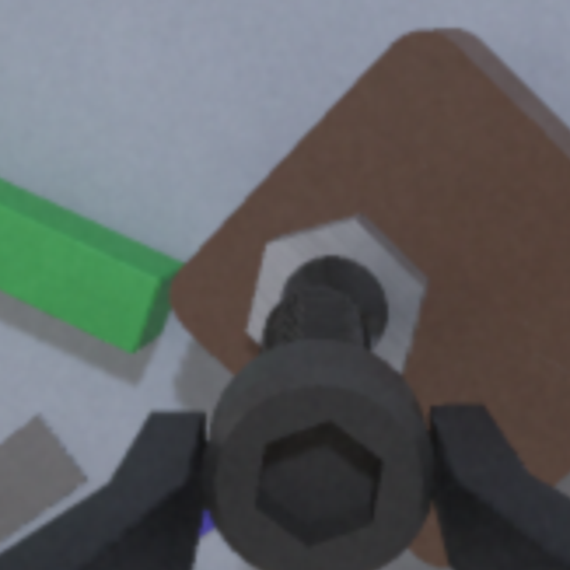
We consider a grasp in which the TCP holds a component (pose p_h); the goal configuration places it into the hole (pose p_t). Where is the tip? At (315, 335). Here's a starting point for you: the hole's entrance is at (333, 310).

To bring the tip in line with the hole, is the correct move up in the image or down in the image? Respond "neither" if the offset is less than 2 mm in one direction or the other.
up
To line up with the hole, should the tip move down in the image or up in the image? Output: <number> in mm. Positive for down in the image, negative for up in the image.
-4
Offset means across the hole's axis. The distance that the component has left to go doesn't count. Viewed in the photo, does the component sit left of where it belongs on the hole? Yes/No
Yes
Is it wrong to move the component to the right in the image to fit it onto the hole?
No
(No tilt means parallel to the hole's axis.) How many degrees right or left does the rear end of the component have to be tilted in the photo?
13.3° left.
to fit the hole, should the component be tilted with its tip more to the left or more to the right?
right
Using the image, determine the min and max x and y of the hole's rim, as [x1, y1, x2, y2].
[279, 255, 387, 364]
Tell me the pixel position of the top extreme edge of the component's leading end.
(315, 288)
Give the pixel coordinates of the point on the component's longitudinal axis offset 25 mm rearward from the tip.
(316, 372)
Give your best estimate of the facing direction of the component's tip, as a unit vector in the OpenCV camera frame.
[-0.01, -0.25, 0.97]
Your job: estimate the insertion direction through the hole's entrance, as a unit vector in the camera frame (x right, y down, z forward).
[0.22, -0.23, 0.95]
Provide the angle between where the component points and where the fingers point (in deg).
0.0
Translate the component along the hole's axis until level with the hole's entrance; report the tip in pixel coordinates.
(322, 328)
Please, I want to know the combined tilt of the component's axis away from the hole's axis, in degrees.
13.3
